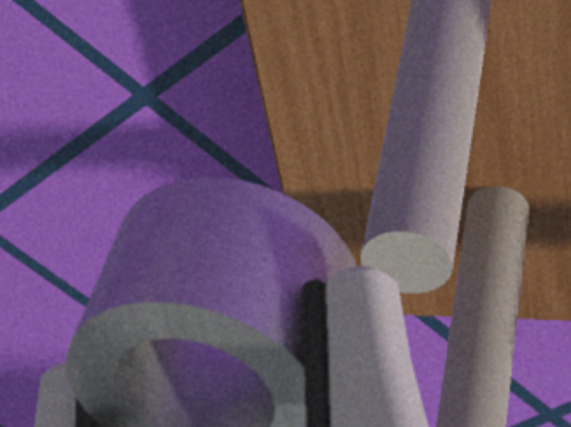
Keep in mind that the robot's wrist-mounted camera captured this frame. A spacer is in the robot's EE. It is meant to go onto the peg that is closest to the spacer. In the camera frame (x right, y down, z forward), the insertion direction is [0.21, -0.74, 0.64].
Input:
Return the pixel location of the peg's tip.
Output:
(406,263)

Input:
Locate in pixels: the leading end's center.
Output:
(238,267)

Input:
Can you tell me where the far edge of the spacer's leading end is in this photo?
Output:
(226,345)

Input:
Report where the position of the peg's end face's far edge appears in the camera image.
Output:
(398,291)

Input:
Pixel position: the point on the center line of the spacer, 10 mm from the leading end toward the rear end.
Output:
(204,363)

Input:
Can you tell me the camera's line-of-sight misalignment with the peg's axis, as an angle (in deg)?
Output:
48.5 degrees

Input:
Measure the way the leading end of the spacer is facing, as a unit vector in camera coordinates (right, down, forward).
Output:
[0.26, -0.70, 0.66]

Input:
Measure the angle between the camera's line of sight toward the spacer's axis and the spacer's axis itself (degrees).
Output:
48.4 degrees

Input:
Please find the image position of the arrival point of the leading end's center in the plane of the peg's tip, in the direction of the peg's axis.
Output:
(264,169)

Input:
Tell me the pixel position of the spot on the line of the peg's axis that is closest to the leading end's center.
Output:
(389,362)

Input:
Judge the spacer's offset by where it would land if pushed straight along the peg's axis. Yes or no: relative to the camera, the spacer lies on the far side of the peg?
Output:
No

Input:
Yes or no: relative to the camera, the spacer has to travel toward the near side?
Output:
No

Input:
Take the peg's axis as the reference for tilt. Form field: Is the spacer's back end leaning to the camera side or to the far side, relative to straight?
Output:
The back end leans 1.8° to the camera side.

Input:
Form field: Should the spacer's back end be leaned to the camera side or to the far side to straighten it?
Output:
The back end should be leaned 1.8° to the far side.
